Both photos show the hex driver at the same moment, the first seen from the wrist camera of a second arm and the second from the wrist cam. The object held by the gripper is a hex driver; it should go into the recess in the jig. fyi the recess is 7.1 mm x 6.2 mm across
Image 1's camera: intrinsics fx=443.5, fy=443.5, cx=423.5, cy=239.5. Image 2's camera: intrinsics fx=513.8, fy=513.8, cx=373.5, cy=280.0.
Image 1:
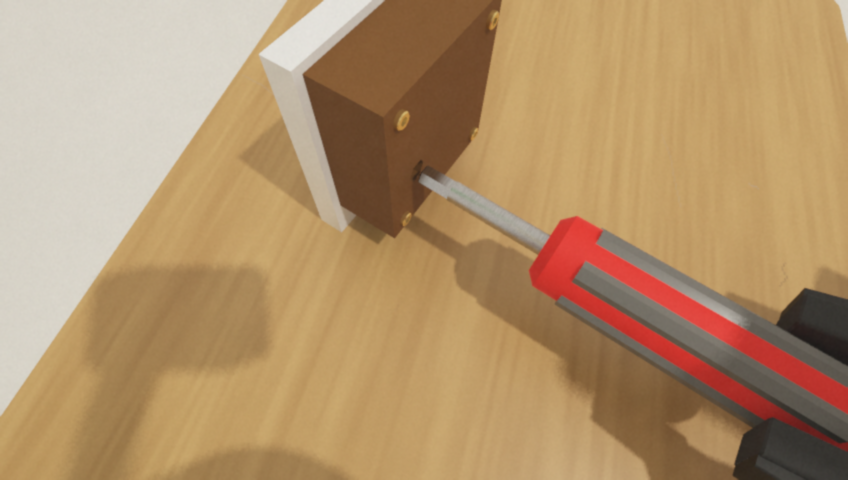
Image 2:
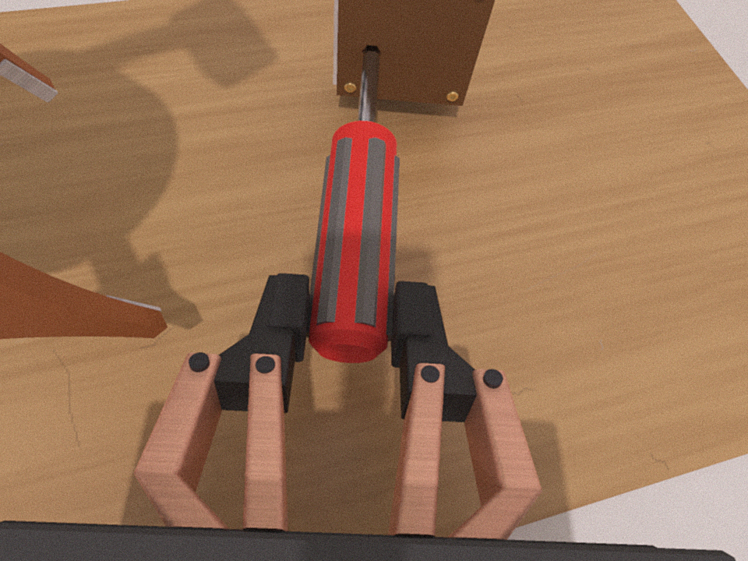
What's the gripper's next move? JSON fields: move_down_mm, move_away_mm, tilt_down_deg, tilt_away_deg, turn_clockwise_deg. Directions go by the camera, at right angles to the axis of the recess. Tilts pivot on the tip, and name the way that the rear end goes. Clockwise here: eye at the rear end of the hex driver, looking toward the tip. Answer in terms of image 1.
{"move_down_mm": 0.2, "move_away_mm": 0.1, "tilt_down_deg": -1, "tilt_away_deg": 0, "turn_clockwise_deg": 0}
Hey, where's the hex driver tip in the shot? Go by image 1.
[423, 173]
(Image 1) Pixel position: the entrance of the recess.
[417, 171]
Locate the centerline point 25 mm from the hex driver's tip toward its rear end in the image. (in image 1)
[498, 218]
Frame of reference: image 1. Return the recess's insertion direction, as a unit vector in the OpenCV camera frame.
[-0.83, -0.50, 0.24]
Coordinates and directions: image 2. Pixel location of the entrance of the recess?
[371, 53]
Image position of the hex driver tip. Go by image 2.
[371, 56]
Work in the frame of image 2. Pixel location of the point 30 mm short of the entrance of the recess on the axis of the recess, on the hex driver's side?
[368, 112]
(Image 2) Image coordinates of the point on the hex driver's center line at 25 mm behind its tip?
[367, 106]
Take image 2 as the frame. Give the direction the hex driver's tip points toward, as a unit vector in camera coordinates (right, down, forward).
[0.06, -0.89, 0.45]
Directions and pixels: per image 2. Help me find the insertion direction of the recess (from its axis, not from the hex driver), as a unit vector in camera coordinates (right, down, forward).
[0.03, -0.89, 0.46]
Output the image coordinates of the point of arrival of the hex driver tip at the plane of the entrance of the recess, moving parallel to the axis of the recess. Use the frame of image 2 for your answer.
[371, 52]
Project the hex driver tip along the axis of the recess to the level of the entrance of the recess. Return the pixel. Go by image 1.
[417, 170]
